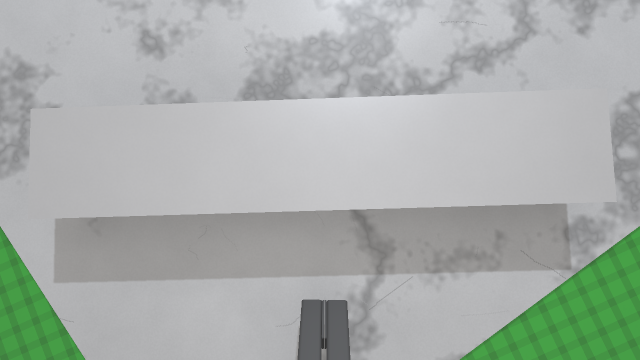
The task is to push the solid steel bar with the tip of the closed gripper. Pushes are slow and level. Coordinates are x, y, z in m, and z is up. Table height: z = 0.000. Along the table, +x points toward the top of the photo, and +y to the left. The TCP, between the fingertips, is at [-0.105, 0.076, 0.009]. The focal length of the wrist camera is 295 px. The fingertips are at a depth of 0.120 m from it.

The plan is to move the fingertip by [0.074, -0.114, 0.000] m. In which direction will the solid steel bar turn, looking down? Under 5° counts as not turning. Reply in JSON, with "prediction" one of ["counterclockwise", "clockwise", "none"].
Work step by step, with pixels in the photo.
The push goes from [324, 305] to [599, 124].
In the photo, it goes mostly right.
The center of mass is at [316, 158].
The push's line passes below the center of mass.
Pushing right, below the center of mass, turns it counterclockwise.
Answer: {"prediction": "counterclockwise"}

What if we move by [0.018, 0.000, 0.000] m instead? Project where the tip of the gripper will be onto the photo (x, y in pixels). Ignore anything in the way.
[325, 259]

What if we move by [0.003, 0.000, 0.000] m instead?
[324, 299]

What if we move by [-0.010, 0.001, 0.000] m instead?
[322, 330]
